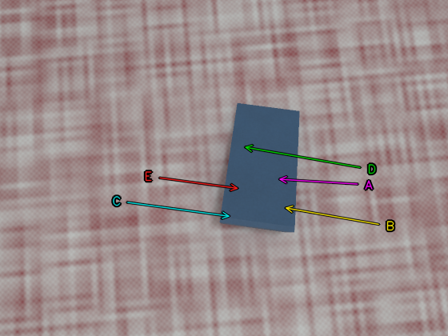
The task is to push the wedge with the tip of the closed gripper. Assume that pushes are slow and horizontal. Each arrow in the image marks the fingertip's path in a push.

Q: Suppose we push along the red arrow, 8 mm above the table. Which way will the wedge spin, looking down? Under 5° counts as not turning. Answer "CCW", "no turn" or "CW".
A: CCW
